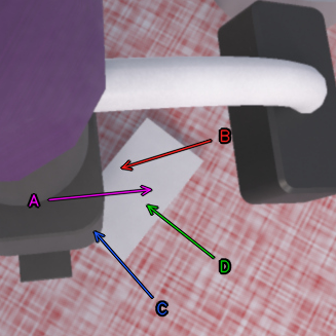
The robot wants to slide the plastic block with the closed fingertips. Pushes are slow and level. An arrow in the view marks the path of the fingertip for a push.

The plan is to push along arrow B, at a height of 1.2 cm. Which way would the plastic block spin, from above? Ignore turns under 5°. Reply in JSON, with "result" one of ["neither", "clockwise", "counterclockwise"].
{"result": "counterclockwise"}
